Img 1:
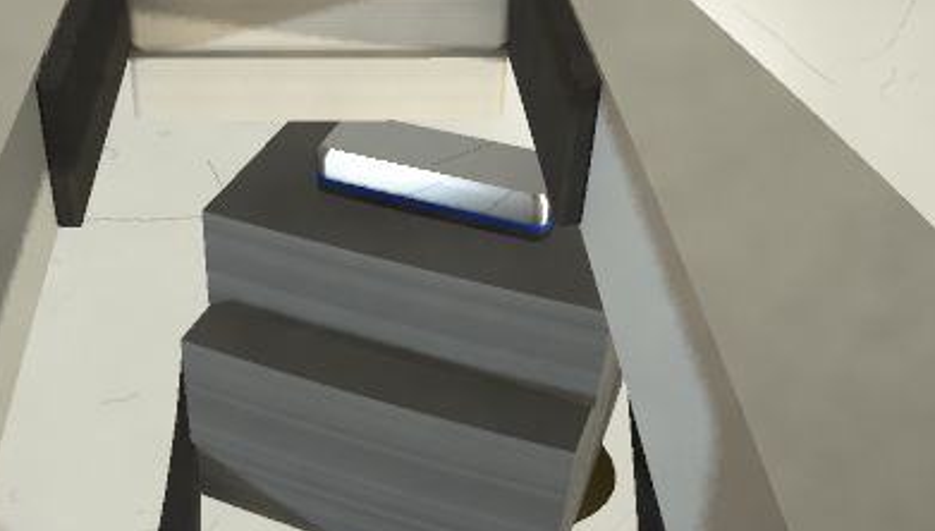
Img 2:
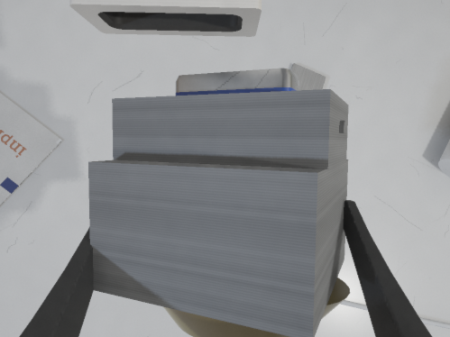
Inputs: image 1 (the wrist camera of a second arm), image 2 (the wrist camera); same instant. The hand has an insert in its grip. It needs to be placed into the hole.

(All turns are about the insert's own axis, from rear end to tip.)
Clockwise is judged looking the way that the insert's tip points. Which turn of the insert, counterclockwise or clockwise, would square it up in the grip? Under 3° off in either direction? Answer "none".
clockwise

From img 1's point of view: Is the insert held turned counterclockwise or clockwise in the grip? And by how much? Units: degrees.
clockwise, 24.5°
